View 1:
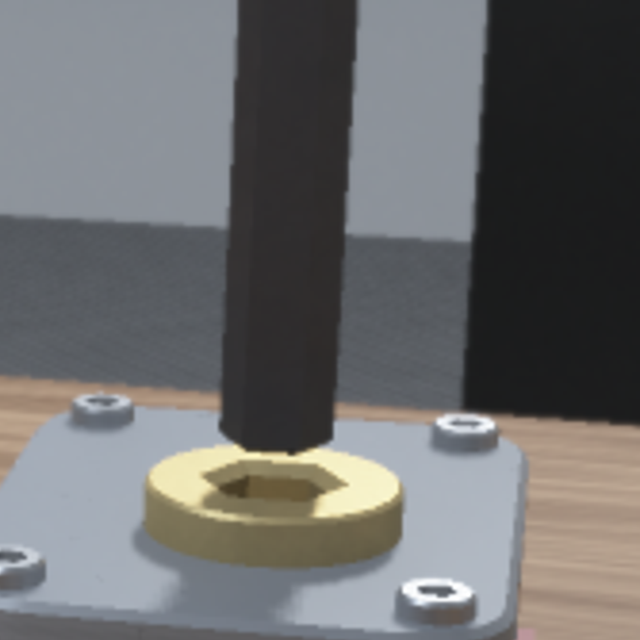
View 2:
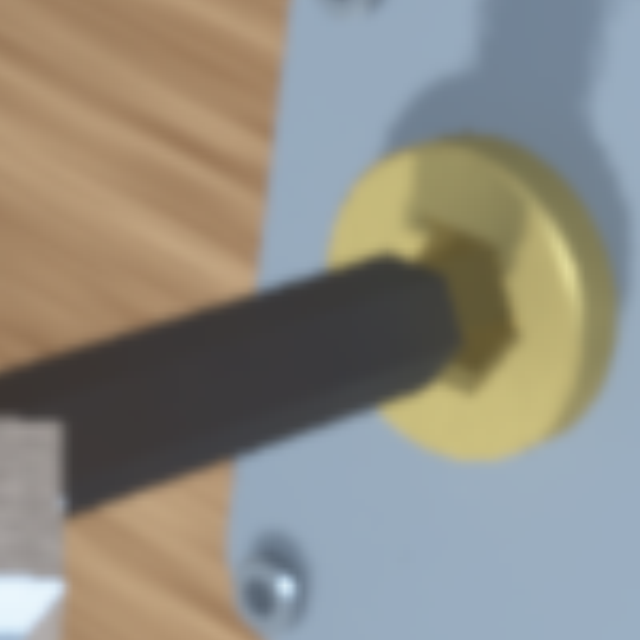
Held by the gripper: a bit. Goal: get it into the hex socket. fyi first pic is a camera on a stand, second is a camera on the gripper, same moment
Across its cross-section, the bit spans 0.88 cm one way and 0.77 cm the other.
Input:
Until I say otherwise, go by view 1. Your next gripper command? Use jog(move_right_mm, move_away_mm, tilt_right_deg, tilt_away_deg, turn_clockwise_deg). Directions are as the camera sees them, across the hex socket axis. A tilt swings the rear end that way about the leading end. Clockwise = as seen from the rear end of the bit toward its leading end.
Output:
jog(0.0, -0.1, 0, 1, 0)

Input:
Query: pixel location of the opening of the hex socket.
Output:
(273, 479)

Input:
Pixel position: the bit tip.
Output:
(275, 441)

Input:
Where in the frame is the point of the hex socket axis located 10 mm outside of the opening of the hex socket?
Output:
(278, 358)

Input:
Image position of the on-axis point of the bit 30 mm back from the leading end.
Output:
(294, 63)

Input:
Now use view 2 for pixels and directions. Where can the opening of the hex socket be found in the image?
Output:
(446, 305)

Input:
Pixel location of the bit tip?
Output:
(413, 318)

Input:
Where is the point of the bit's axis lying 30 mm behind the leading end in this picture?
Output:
(63, 435)

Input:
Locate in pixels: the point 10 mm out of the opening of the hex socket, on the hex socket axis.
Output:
(341, 342)

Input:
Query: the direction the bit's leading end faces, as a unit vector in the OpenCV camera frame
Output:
[0.68, -0.23, 0.70]

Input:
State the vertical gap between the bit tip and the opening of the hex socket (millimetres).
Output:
3.2 mm

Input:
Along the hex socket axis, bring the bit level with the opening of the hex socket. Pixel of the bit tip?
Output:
(446, 307)

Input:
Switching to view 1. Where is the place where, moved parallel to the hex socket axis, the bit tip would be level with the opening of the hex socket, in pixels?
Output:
(273, 479)
